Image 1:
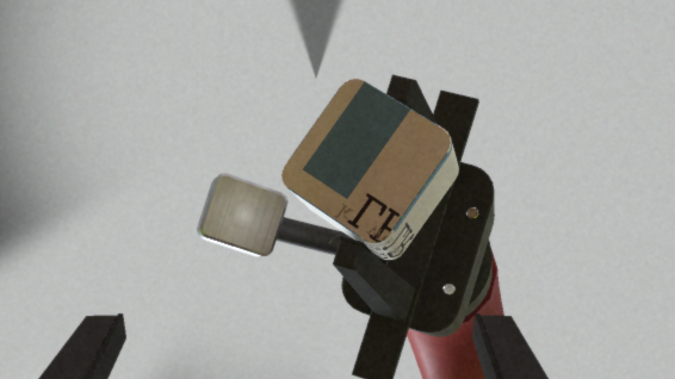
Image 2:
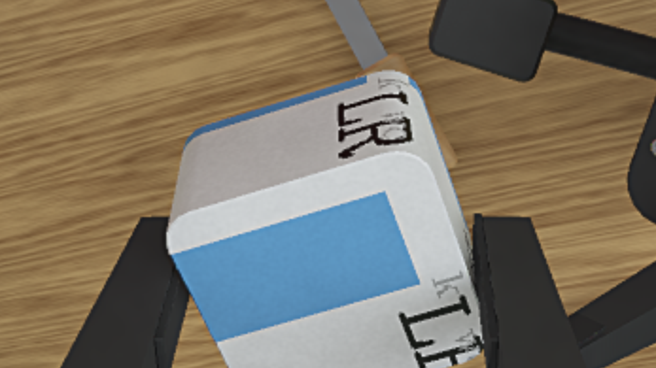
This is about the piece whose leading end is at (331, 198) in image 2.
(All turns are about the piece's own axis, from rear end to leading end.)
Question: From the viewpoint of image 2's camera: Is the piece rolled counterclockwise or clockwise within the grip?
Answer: counterclockwise

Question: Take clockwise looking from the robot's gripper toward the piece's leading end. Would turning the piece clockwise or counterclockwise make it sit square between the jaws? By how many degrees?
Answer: clockwise, 17.8°

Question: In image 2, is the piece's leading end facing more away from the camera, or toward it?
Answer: away
